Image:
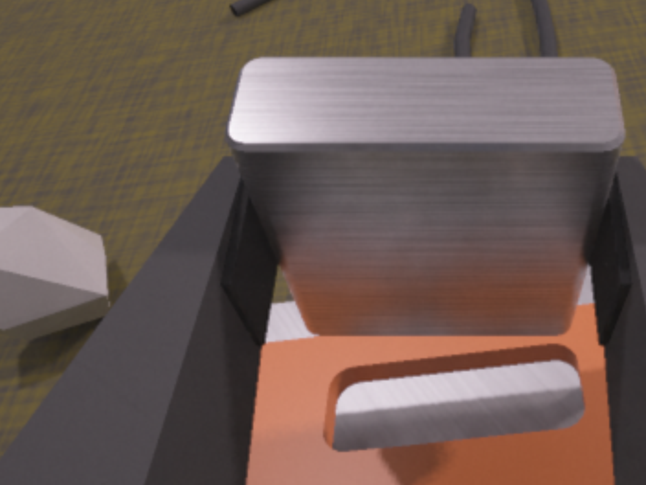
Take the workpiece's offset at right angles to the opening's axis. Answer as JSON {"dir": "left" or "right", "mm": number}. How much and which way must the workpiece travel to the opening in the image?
{"dir": "left", "mm": 2.6}

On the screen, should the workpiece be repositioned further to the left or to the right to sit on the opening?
It should be repositioned further to the left.

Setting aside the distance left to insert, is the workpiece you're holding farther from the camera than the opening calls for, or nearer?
Farther

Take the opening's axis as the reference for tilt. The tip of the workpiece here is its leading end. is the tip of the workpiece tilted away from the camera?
yes

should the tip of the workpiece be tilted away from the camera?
no

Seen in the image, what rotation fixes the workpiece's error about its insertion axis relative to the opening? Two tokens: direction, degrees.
anticlockwise 3

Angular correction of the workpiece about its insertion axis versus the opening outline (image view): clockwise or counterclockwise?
counterclockwise

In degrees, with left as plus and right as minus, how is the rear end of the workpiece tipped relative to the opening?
-5°
